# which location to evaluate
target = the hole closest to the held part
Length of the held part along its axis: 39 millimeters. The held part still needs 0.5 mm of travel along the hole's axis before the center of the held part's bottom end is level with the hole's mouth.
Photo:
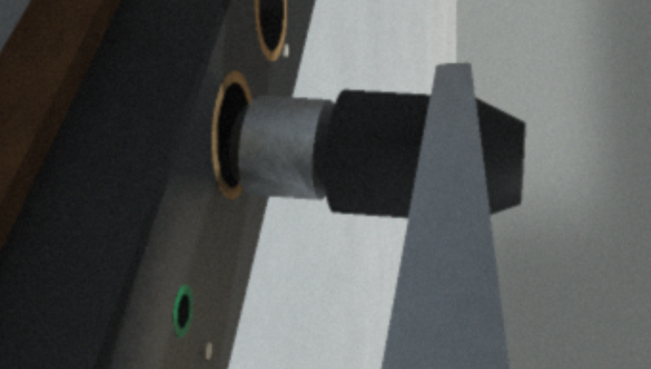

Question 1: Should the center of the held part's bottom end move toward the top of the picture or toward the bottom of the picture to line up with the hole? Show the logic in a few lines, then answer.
Tip at (242, 143), hole at (234, 134)
Gap along the axis ≈ 0.5 mm
Pushed straight in, it lands at (238, 143)
Its miss has a component of 9.2 px toward the bottom of the picture
Scale that way ≈ 7.31 px/mm
Offset = 9.2 / 7.31 = 1.3 mm
Answer: up

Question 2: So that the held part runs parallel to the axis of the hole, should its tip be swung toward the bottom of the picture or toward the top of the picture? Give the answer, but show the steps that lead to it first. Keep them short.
Tip at (242, 143)
30 mm back along its center line: (455, 158)
If it were straight, that would be at (456, 141)
The difference has a component of 16.5 px toward the bottom of the picture
At about 7.43 px/mm, that's 16.5 / 7.43 = 2.2 mm
Its tail end leans asin(2.2 / 30) = 4° that way, so its tip points toward the top of the picture
Answer: down

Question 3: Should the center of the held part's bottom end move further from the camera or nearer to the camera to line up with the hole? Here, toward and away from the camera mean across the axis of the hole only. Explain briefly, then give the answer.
Tip at (242, 143), hole at (234, 134)
Gap along the axis ≈ 0.5 mm
Pushed straight in, it lands at (238, 143)
Its miss has a component of 4.3 px further from the camera
Scale that way ≈ 2.36 px/mm
Offset = 4.3 / 2.36 = 1.8 mm
Answer: nearer
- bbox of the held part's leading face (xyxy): [229, 109, 253, 178]
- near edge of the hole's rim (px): (216, 134)
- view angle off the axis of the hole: 71°
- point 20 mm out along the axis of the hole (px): (378, 133)
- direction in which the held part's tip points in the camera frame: [-0.99, -0.05, 0.10]
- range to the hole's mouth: 12.5 cm
